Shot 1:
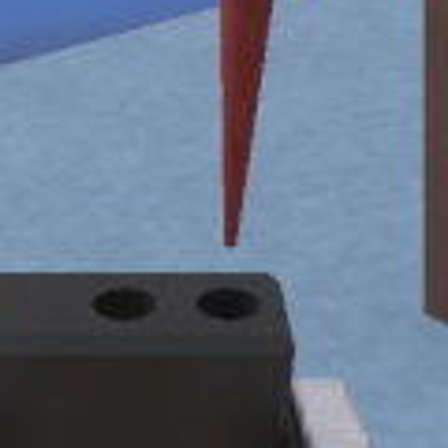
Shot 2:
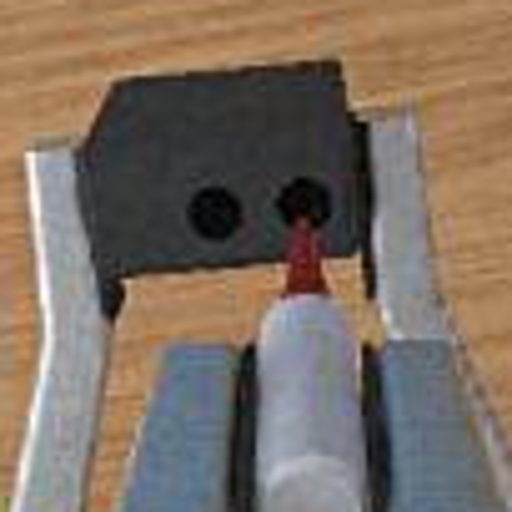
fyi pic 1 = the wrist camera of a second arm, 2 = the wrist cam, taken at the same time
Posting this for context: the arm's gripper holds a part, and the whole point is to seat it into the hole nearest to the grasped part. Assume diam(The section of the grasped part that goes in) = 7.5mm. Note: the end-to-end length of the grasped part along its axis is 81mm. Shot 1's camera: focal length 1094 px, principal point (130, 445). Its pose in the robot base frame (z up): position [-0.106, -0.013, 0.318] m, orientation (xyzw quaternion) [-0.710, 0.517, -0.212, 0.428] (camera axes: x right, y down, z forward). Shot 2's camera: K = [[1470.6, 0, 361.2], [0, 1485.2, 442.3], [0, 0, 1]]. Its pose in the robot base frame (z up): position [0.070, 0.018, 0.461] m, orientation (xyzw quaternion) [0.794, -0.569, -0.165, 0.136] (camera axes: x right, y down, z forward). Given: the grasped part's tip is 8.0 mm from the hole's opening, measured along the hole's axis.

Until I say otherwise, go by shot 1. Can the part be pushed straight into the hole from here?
Yes. It's lined up and straight, so guide it straight in.
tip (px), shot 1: (230, 244)
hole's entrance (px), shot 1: (228, 303)
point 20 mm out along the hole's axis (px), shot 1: (237, 148)
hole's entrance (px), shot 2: (304, 205)
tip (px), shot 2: (303, 222)
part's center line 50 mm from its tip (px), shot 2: (308, 369)
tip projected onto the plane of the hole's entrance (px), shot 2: (303, 204)
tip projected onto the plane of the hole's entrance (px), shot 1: (226, 303)
